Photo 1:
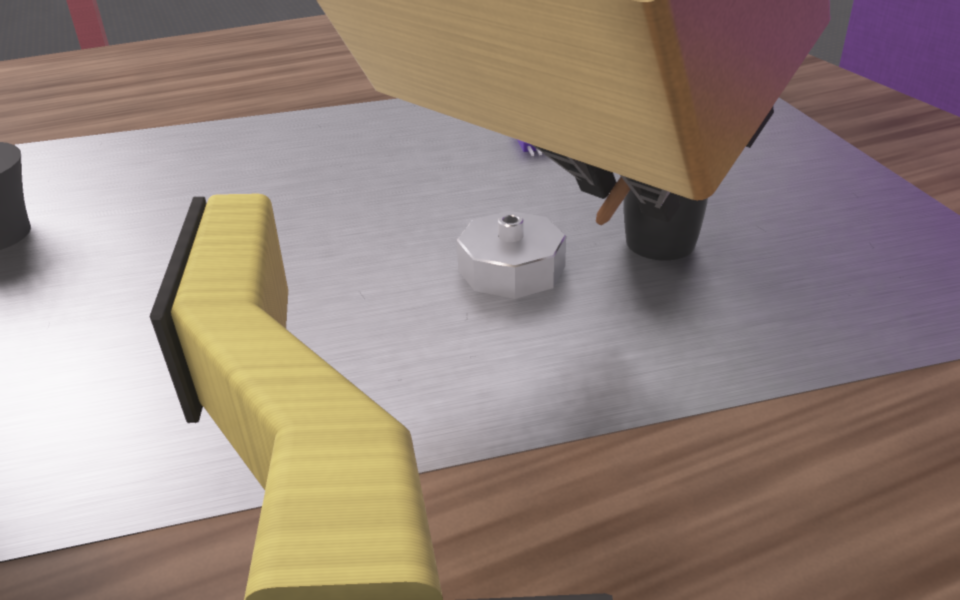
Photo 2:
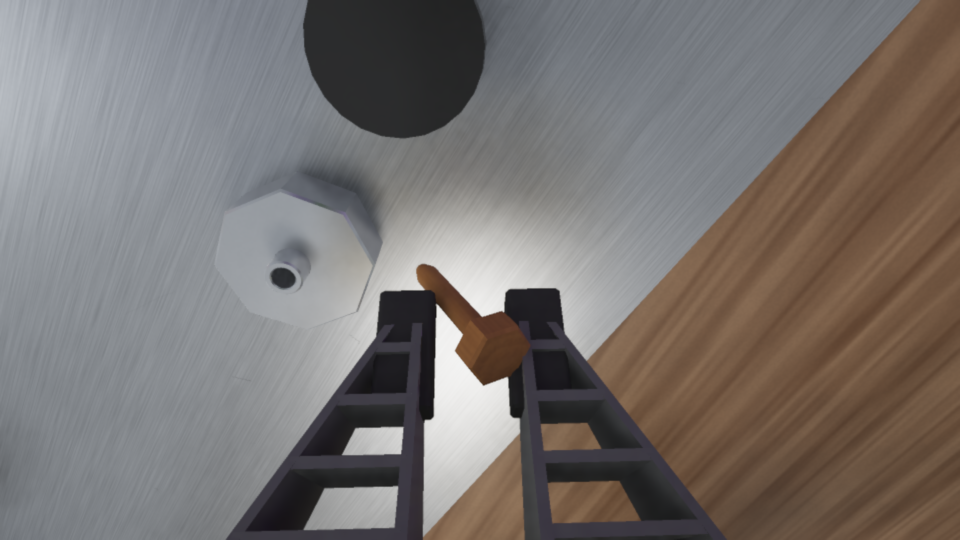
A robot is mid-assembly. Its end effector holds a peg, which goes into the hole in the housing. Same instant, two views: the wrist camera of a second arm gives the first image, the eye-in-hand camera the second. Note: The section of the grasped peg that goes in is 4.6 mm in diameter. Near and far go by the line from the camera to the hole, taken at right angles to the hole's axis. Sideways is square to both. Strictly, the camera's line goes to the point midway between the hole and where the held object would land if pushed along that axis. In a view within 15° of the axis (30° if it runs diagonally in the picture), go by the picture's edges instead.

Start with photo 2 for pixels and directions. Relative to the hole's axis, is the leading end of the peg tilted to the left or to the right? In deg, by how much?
25° left

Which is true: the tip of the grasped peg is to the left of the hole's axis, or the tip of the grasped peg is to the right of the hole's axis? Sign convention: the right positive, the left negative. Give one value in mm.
26

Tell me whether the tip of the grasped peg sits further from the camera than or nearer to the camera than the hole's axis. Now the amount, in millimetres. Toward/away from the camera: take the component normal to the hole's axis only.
20 mm nearer

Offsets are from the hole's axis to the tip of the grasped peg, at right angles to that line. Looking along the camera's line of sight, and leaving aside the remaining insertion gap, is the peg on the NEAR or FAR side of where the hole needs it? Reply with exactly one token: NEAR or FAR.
NEAR
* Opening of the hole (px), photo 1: (510, 219)
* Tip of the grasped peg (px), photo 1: (599, 221)
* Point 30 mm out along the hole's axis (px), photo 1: (509, 136)
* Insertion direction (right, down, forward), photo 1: [0.03, 0.82, 0.57]
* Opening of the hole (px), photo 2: (283, 278)
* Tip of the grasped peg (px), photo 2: (422, 269)
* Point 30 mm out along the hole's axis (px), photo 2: (226, 366)
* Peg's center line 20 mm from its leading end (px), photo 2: (467, 319)
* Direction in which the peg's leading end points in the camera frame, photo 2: [-0.48, -0.43, 0.76]
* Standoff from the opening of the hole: 8 mm
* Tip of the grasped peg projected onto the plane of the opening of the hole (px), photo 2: (425, 252)
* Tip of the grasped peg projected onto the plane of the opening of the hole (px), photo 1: (598, 243)

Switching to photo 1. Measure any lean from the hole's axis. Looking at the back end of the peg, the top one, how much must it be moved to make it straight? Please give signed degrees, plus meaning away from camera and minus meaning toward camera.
+18°

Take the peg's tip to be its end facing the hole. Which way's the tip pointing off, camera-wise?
Away from the camera.
